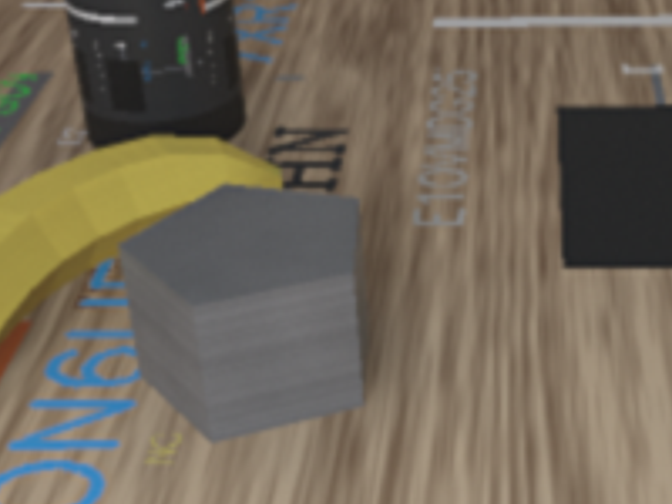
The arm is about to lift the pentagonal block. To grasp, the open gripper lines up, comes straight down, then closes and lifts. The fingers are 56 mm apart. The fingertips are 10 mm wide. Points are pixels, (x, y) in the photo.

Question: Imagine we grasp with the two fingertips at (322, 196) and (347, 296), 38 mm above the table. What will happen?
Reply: It's held firmly, and lifts cleanly.
